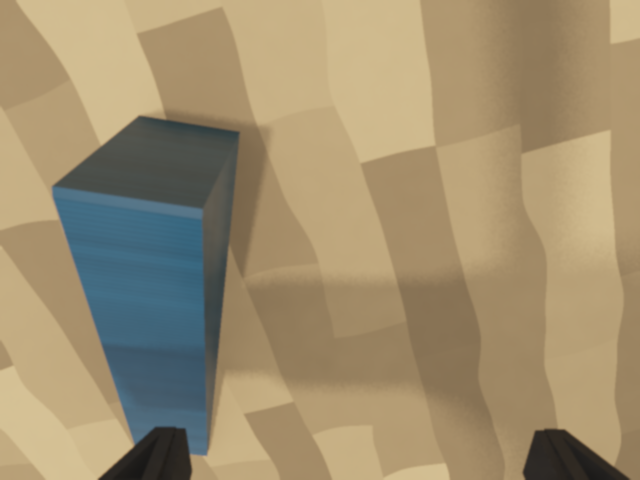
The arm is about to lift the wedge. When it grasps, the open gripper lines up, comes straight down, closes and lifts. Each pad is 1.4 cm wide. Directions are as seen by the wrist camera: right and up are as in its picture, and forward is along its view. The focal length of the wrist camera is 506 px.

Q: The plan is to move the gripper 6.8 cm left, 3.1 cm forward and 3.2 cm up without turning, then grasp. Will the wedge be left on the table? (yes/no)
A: no

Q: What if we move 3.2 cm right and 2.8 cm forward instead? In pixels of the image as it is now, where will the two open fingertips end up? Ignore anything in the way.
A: (334, 407) and (604, 408)

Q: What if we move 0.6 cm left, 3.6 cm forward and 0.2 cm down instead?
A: (201, 405) and (456, 407)
